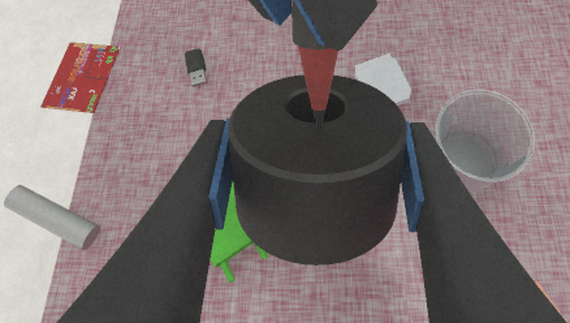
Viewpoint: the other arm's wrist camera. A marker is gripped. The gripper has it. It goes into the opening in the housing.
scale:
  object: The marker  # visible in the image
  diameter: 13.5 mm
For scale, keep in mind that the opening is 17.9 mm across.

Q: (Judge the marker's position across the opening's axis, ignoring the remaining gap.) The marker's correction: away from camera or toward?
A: Away from the camera.
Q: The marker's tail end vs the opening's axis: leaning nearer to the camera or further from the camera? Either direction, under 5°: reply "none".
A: none
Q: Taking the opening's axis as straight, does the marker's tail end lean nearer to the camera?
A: no
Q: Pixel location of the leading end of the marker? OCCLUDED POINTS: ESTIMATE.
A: x=319, y=127
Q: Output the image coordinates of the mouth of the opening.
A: x=316, y=103
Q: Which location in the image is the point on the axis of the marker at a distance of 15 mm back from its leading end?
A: x=318, y=80
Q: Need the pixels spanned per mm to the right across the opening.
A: 3.2
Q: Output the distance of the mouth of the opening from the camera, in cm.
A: 14.0 cm
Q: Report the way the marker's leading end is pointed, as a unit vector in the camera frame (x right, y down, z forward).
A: [0.00, 0.91, 0.42]
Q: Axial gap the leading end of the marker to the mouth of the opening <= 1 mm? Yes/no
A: yes
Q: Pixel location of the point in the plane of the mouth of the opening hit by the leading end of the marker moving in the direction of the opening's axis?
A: x=319, y=129
